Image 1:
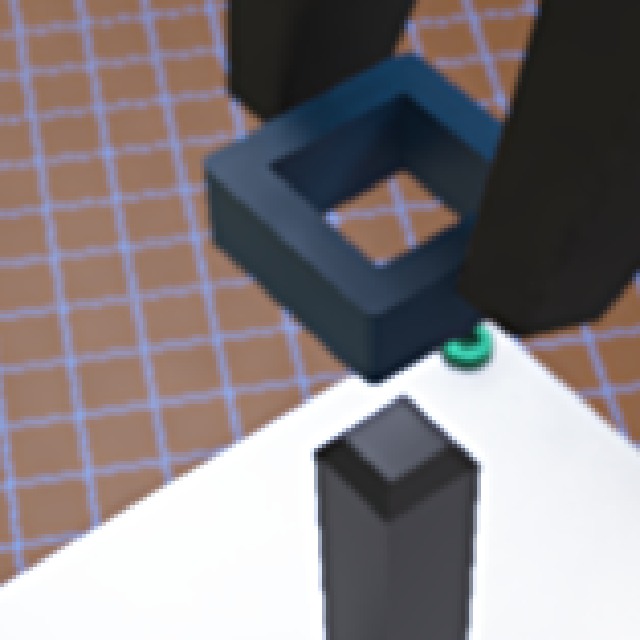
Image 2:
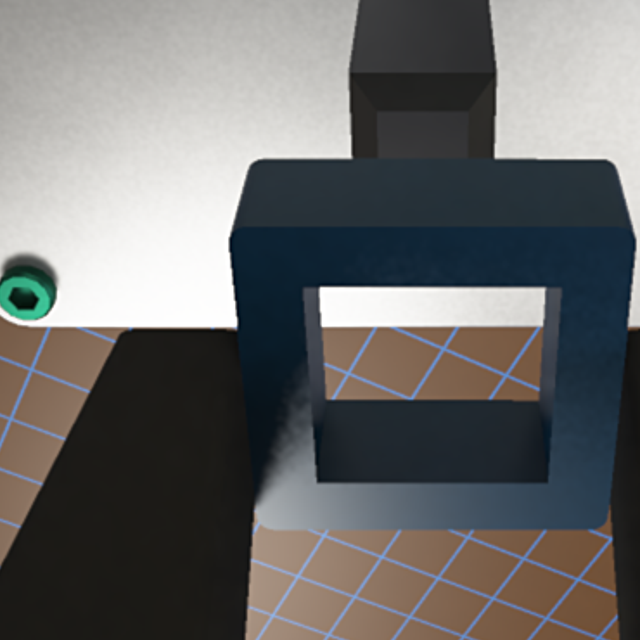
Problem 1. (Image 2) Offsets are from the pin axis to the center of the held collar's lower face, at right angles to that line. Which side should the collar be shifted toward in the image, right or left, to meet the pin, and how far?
Left, 0.7 mm

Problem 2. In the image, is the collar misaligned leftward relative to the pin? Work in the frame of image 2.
No
